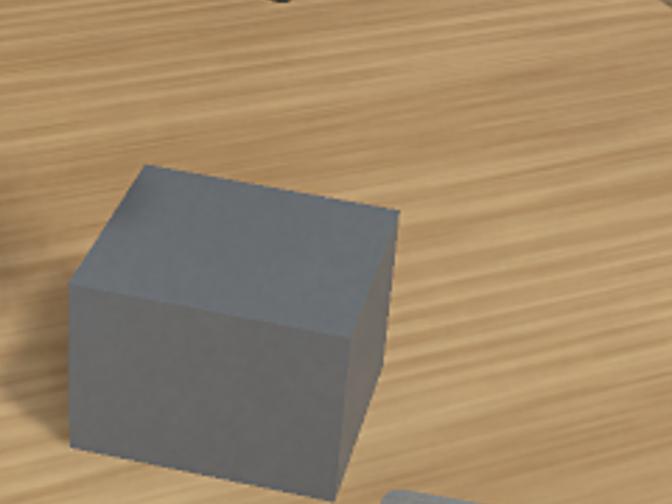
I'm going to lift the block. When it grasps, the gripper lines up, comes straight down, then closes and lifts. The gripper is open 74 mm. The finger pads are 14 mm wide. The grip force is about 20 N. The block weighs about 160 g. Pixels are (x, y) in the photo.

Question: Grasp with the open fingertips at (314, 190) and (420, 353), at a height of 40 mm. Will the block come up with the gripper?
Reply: No
